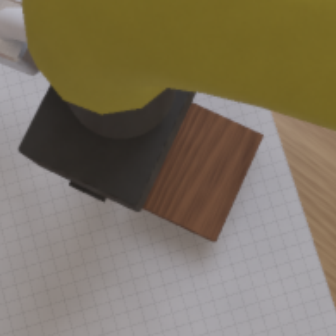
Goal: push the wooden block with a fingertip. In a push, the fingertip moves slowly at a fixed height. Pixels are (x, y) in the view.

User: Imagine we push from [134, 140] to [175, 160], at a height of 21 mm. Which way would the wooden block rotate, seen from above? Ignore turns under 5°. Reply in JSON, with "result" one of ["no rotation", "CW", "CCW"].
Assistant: {"result": "no rotation"}

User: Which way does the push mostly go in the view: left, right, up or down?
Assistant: right
